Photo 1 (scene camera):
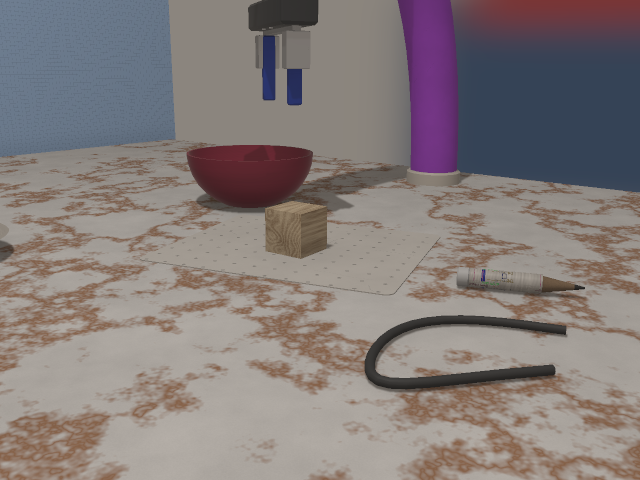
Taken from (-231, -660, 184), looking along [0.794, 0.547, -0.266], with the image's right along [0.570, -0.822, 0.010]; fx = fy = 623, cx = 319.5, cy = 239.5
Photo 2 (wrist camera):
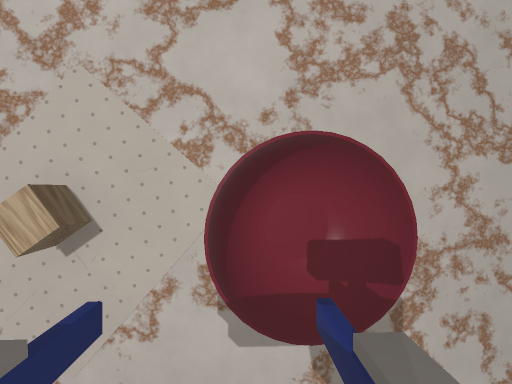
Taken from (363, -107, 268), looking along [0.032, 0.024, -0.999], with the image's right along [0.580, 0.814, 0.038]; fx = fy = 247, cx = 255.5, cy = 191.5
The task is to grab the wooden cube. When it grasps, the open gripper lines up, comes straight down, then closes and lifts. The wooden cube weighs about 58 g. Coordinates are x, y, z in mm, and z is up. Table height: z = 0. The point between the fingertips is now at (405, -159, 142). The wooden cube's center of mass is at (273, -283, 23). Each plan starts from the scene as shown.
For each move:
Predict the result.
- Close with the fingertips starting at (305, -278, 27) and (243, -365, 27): It slips out as the fingers close.
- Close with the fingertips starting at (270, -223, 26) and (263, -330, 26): It's held firmly, and lifts cleanly.
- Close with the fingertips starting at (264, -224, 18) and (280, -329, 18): It's held firmly, and lifts cleanly.
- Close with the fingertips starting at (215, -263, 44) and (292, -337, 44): It slips out as the fingers close.
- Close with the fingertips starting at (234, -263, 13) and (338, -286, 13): It's held firmly, and lifts cleanly.
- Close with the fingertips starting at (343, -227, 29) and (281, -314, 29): A finger catches its edge, and pushes it aside.
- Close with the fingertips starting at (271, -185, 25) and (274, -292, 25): A finger hits the wooden cube on the way in.
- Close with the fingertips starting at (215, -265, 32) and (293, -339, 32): It slips out as the fingers close.
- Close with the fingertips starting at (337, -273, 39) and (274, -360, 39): The fingers miss it, and close on air.
